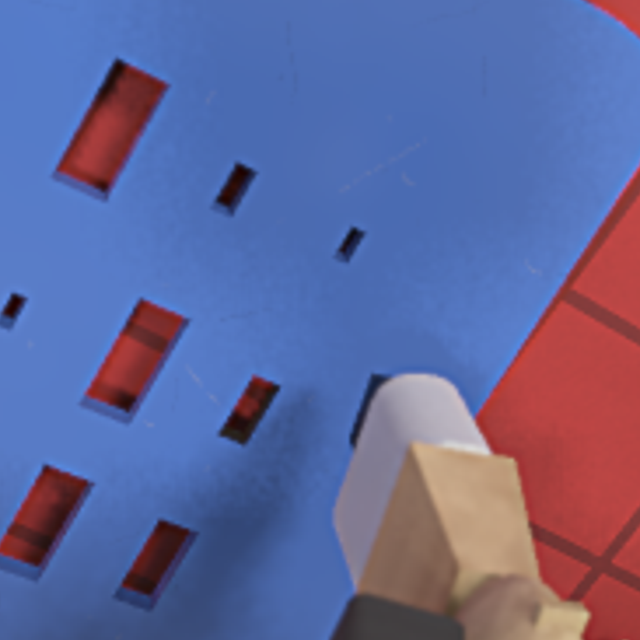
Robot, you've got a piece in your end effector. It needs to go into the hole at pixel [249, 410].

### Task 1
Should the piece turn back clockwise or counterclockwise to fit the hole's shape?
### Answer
clockwise
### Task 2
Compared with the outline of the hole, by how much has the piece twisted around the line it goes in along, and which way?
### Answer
Anticlockwise, 12.2°.
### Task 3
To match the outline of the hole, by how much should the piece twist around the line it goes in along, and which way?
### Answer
Clockwise, 12.2°.
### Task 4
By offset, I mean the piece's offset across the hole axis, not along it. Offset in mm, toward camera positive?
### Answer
4 mm
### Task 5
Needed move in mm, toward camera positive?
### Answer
-4 mm
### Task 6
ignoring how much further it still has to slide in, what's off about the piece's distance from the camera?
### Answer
it's too close
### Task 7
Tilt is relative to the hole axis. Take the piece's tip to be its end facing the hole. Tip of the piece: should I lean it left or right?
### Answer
Right.
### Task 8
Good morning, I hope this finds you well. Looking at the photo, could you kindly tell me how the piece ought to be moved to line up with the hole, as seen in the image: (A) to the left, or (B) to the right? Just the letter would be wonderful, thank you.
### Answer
A
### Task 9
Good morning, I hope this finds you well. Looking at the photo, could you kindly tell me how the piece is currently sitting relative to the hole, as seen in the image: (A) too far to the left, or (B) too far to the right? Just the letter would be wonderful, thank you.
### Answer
B
